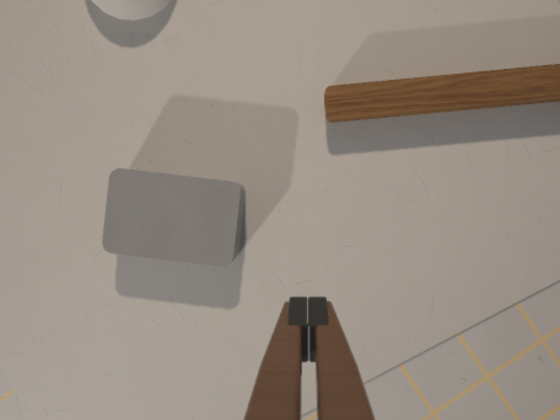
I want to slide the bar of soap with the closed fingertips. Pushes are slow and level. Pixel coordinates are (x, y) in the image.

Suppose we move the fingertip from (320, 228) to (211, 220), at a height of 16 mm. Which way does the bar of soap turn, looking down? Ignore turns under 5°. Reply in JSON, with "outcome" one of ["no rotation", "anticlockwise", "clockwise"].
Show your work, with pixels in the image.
In the image, it goes mostly left.
The center of mass is at (176, 216).
The push's line passes through the center of mass.
Pushing left, through the center of mass, slides it with almost no turn.
Answer: {"outcome": "no rotation"}
